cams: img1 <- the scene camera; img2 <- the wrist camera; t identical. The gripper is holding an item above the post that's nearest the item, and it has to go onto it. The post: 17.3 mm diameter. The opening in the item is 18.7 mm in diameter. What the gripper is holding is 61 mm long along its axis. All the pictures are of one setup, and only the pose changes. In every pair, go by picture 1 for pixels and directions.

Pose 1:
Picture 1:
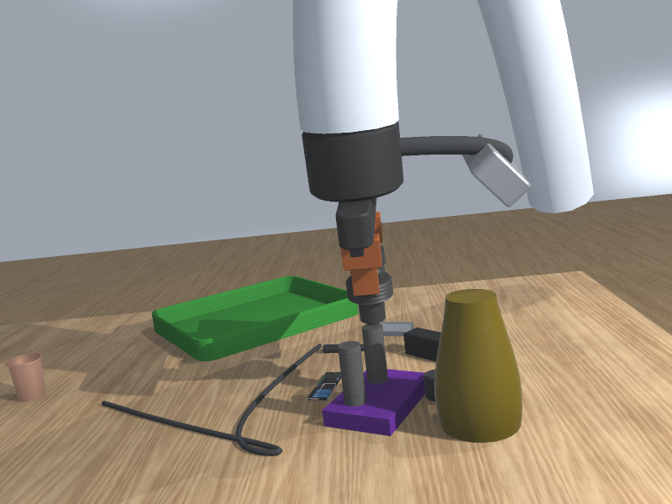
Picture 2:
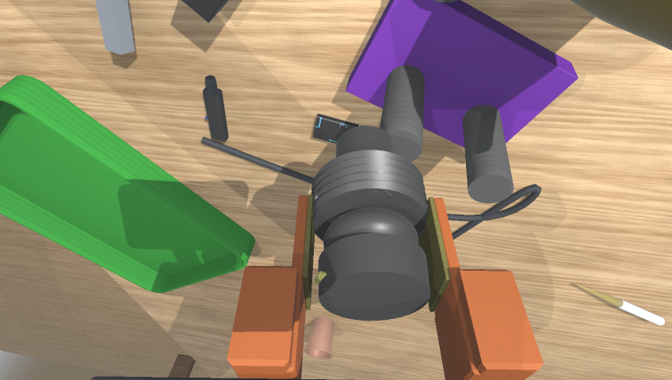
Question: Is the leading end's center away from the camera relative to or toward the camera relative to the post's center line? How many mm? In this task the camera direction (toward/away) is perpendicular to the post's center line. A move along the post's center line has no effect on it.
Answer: away, 13.2 mm

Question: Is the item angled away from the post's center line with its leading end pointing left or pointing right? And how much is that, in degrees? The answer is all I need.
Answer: right, 0.4°
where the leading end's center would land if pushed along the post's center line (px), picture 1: [373, 321]
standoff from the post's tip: 3.0 mm

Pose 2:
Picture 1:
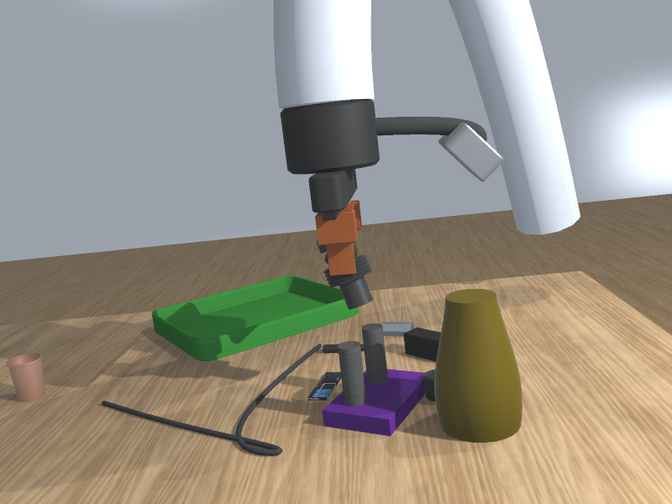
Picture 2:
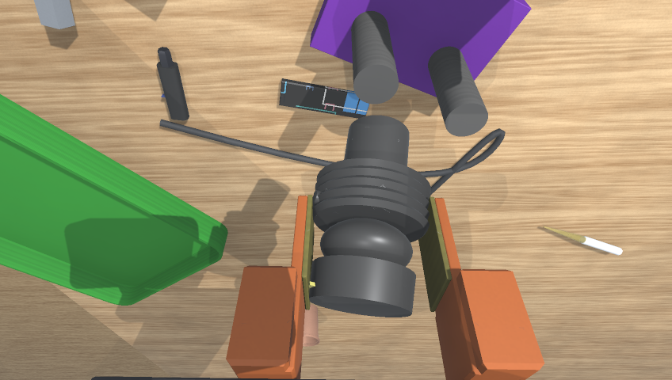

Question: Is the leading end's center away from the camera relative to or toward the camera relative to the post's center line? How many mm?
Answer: away, 0.2 mm

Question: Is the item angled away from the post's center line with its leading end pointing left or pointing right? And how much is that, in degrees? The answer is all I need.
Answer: right, 15.2°
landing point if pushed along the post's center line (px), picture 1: [363, 327]
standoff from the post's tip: 19.8 mm

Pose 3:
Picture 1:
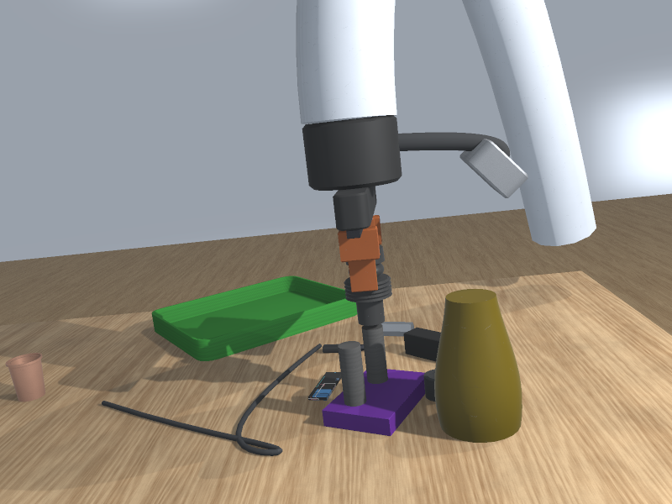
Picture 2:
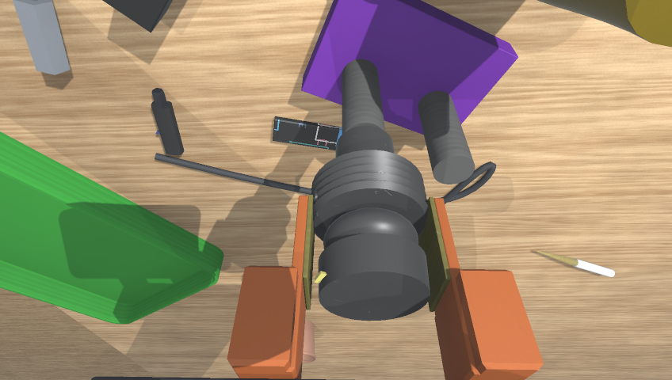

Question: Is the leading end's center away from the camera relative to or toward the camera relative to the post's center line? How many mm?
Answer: 0.0 mm

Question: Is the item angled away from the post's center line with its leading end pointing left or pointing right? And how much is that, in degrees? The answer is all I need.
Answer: 0.0°
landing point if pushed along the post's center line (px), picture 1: [372, 326]
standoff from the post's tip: 4.4 mm

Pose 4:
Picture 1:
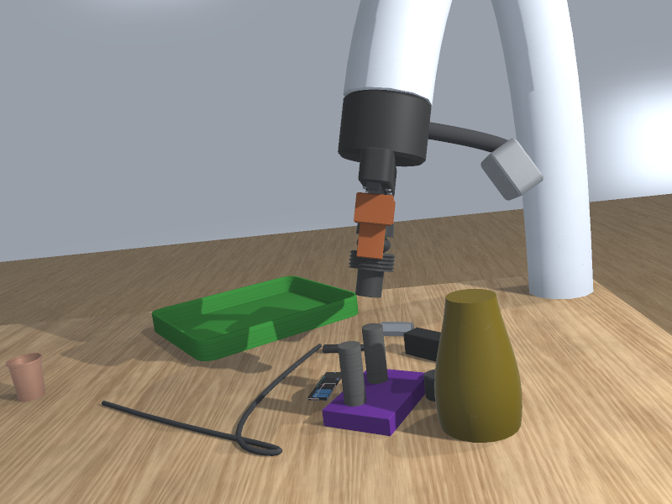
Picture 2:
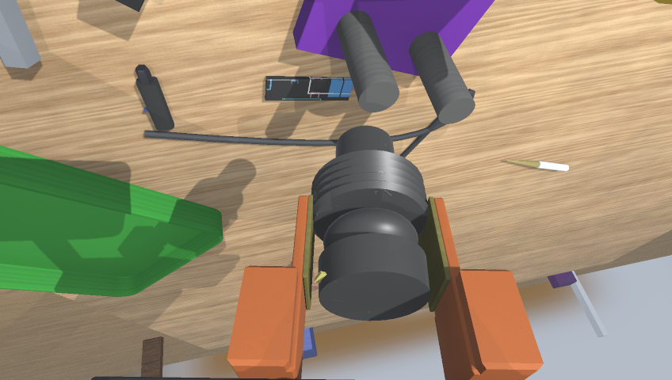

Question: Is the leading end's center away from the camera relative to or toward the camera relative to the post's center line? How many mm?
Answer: away, 11.8 mm

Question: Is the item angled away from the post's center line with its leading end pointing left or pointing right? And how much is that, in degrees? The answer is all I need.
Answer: left, 12.0°
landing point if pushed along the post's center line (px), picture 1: [370, 322]
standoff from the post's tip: 22.9 mm

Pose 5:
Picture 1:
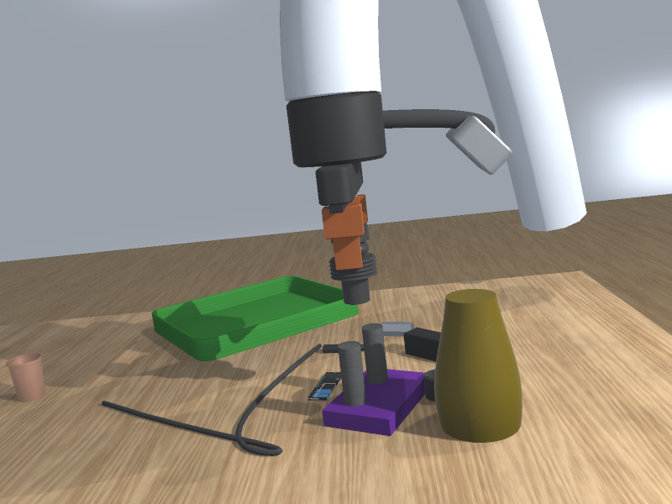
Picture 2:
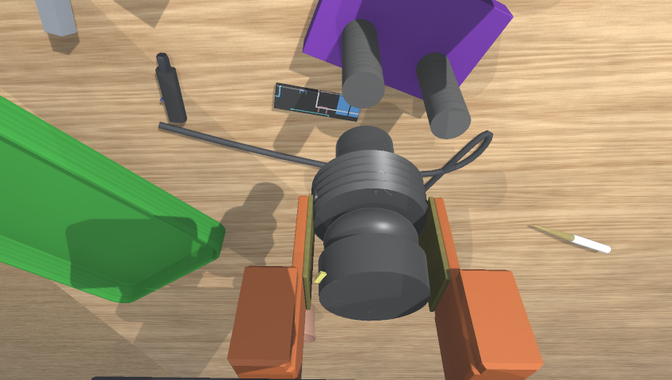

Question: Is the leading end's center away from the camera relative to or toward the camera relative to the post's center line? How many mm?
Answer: away, 0.8 mm

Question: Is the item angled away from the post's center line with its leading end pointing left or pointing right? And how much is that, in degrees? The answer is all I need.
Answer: 0.0°
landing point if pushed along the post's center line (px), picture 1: [359, 327]
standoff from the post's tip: 23.0 mm

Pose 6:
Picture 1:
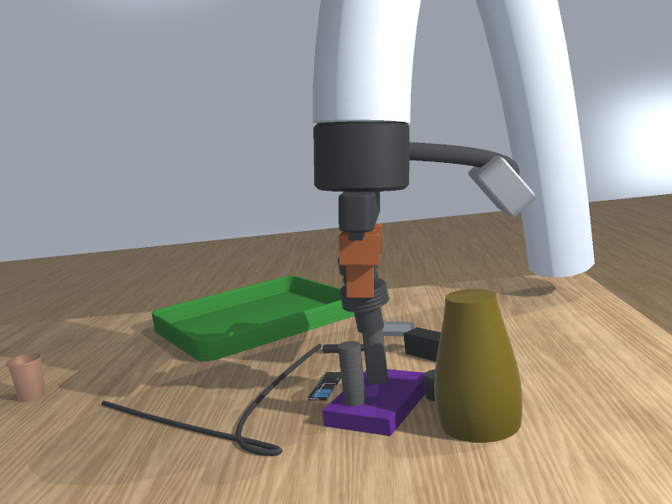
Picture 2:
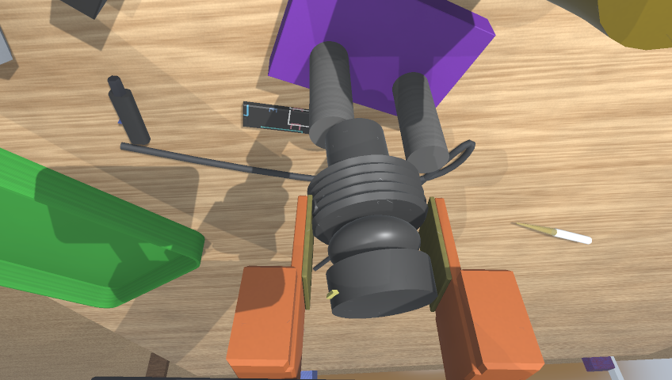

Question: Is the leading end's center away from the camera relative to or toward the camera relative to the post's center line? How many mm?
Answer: toward, 7.9 mm

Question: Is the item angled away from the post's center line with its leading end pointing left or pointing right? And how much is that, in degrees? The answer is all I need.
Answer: right, 5.1°
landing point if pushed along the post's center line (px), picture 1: [371, 329]
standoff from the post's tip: 1.8 mm
